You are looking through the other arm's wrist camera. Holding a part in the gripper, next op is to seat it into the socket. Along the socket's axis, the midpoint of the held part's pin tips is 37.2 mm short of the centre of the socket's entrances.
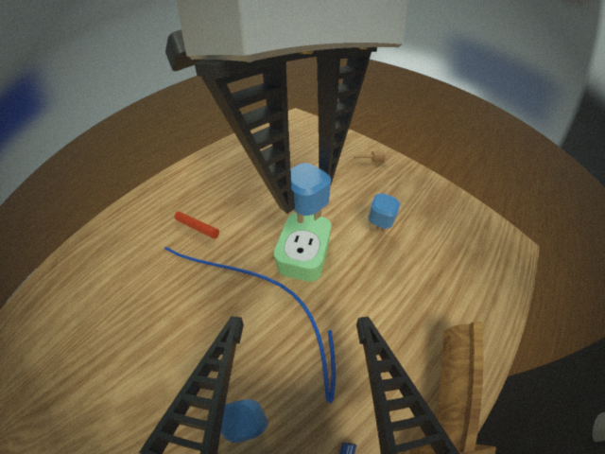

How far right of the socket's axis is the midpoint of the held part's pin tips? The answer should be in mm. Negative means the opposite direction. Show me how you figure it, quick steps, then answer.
Tip at (306, 217), socket at (302, 244)
Gap along the axis ≈ 37.2 mm
Pushed straight in, it lands at (307, 245)
Its miss has a component of 5.0 px right
Scale that way ≈ 1.15 px/mm
Offset = 5.0 / 1.15 = 4.3 mm
So: 4.3
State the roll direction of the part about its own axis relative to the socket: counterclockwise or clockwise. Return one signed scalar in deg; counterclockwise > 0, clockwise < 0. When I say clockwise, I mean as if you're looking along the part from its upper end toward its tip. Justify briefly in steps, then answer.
Across its tip, its midline runs from (298, 223) to (314, 211)
Matched to the socket, that would run from (303, 225) to (309, 209)
So it's rolled about 32° clockwise
So: -32
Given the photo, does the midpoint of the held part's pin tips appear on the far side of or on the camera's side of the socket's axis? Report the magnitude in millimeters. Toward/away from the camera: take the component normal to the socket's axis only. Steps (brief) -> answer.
Tip at (306, 217), socket at (302, 244)
Gap along the axis ≈ 37.2 mm
Pushed straight in, it lands at (307, 245)
Its miss has a component of 1.3 px towards the camera
Scale that way ≈ 0.94 px/mm
Offset = 1.3 / 0.94 = 1.4 mm
So: Camera's side, 1.4 mm
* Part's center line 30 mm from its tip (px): (305, 186)
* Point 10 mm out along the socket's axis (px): (301, 238)
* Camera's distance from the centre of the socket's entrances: 20.5 cm
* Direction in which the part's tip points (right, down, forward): [0.03, 0.64, 0.77]
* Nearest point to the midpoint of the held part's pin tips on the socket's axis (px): (300, 216)
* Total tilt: 0 degrees
